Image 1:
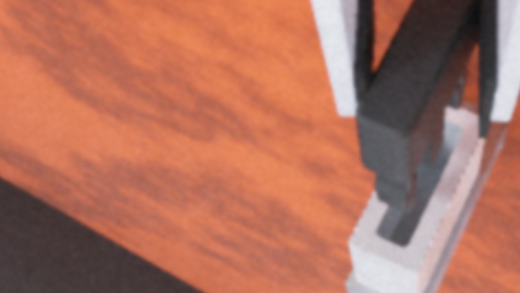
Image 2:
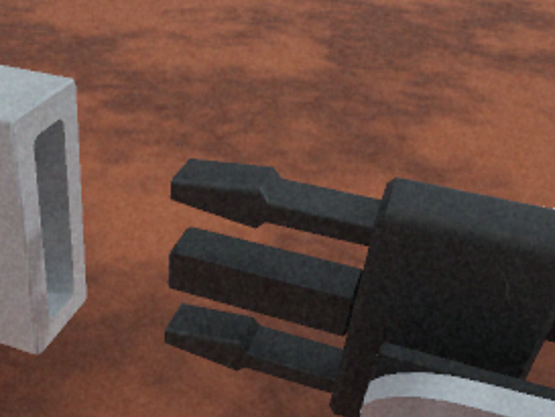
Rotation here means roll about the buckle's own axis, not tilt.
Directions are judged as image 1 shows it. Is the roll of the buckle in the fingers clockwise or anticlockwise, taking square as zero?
clockwise

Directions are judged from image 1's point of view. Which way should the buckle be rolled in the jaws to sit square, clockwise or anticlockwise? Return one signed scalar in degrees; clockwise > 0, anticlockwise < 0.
-23
